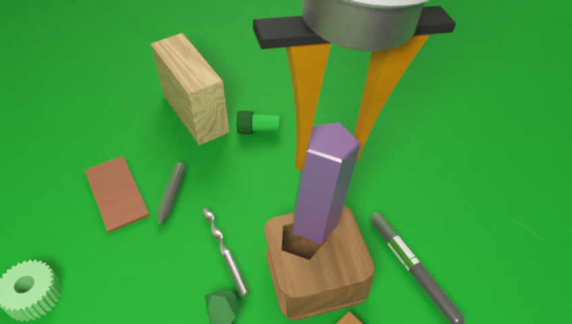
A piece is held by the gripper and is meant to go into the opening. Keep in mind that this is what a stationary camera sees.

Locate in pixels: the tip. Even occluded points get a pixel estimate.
(313, 224)
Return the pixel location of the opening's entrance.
(302, 238)
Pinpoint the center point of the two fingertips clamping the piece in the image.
(326, 163)
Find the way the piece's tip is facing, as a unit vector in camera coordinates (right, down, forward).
[-0.09, 0.68, 0.73]
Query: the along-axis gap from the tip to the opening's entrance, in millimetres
7.8
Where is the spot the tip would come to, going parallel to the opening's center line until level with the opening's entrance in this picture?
(312, 229)
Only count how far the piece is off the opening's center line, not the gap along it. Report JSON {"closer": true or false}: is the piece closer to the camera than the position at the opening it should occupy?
{"closer": false}
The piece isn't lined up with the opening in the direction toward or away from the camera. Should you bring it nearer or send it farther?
Nearer
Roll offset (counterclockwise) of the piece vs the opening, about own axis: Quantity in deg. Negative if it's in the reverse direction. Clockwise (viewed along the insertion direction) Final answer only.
1
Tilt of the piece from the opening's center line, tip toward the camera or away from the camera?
Toward
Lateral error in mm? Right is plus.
7.2 mm
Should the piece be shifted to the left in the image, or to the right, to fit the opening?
It should be shifted to the left.
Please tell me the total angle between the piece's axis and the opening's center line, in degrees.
6
